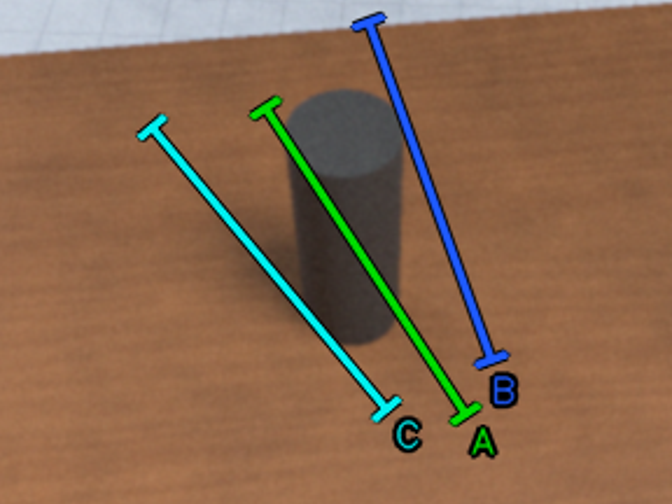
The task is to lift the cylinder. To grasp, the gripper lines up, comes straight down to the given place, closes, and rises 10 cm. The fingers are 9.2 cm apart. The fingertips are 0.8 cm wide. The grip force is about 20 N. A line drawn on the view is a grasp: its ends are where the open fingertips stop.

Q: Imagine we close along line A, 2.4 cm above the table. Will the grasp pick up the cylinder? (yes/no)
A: yes
